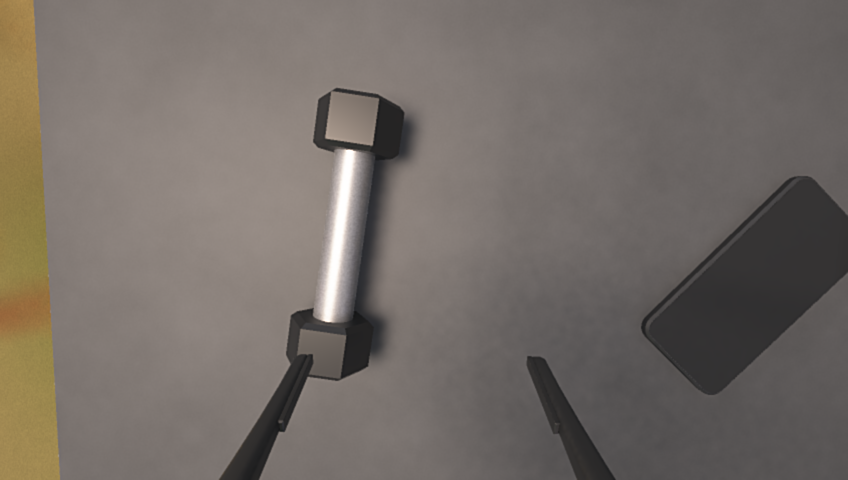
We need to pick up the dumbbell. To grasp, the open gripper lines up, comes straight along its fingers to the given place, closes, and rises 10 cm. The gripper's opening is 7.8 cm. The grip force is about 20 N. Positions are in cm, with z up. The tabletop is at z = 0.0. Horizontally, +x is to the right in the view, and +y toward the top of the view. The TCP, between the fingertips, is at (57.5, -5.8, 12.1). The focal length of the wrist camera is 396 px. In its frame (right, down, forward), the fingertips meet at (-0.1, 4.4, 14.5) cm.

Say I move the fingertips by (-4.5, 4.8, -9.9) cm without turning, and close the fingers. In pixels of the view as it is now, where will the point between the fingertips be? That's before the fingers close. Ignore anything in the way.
(346, 220)

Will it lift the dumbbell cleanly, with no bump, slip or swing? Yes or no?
Yes

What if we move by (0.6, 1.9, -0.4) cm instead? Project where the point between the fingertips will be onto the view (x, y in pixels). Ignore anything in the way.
(437, 306)
